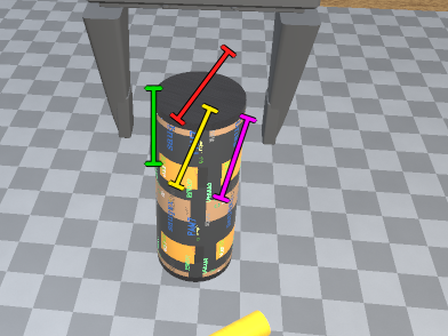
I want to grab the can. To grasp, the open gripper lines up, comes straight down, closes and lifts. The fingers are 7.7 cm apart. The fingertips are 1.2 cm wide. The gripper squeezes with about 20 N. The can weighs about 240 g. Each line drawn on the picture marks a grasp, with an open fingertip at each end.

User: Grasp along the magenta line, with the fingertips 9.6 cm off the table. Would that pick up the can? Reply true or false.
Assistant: false
